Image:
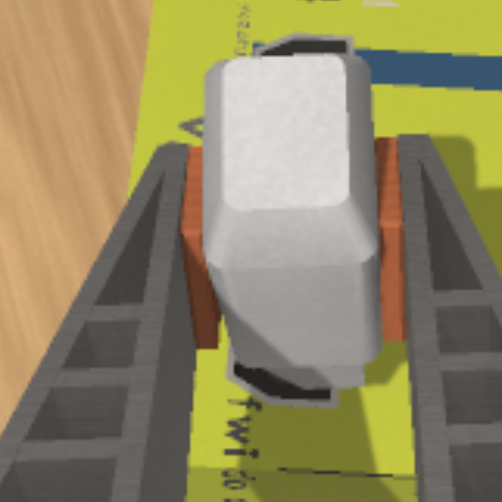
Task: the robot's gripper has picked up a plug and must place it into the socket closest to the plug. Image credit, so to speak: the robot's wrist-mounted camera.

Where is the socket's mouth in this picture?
(285, 330)

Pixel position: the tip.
(312, 316)

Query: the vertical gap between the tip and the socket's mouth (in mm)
11.3 mm

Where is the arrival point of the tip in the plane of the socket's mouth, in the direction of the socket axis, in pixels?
(309, 355)

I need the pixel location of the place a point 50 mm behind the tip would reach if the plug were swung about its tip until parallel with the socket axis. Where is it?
(327, 84)

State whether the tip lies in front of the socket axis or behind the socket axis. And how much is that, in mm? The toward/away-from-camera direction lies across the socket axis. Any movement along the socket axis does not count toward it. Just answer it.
in front, 3.4 mm

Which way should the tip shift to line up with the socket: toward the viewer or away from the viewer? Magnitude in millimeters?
away, 3.4 mm

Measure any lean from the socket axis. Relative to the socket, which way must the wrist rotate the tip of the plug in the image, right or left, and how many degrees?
Left, 4 degrees

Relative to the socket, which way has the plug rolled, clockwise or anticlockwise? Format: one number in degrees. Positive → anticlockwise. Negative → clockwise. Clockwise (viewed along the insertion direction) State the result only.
4

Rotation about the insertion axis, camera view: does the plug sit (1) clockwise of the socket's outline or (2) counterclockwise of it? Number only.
2

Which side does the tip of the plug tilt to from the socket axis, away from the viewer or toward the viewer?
away
